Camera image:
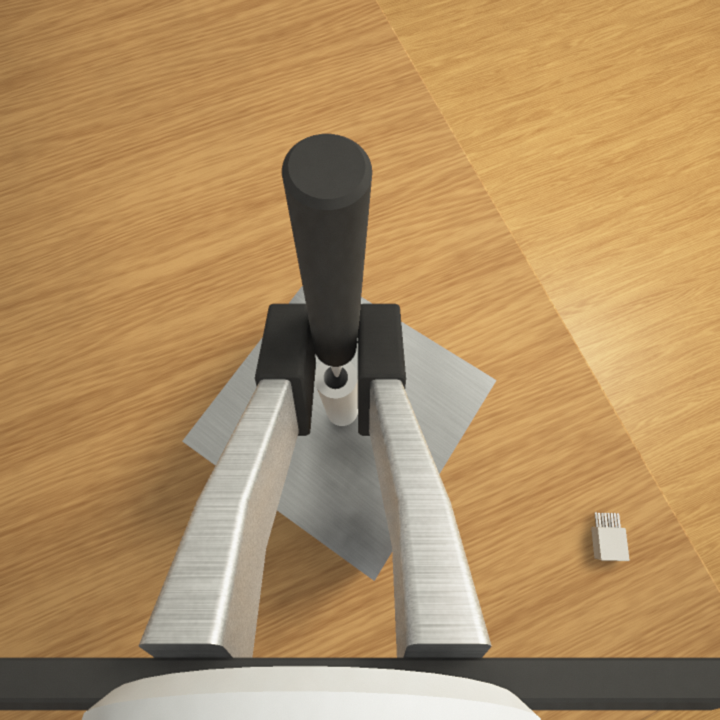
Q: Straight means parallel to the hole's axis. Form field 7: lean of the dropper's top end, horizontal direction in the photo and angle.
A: Right, 2°
